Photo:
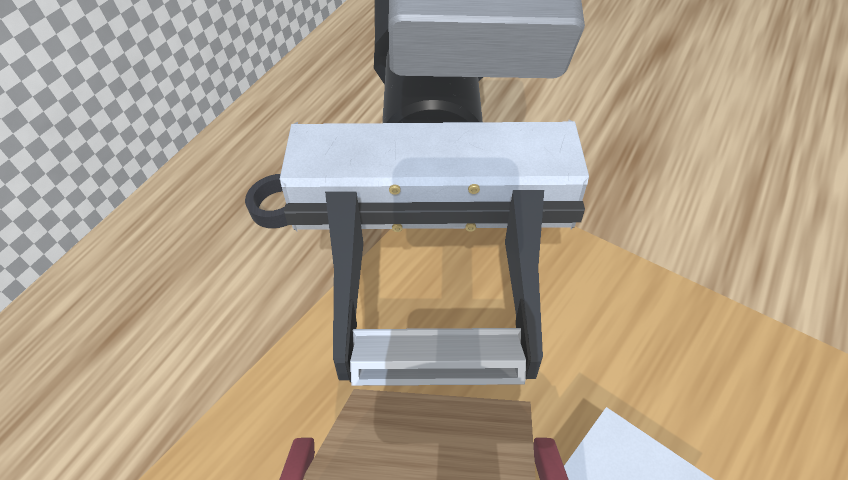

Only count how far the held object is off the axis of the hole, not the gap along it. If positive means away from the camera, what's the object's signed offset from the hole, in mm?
-4.1 mm

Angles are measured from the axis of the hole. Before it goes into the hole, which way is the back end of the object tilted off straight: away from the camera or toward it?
The back end is tilted 6° toward the camera.

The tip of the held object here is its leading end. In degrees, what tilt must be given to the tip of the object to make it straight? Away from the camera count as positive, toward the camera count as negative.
-6°

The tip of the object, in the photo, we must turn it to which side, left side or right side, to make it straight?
left

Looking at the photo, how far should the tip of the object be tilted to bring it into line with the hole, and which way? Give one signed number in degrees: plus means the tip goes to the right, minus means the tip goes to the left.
-8°

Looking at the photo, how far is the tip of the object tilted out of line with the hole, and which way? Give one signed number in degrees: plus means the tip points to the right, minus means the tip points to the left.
8°
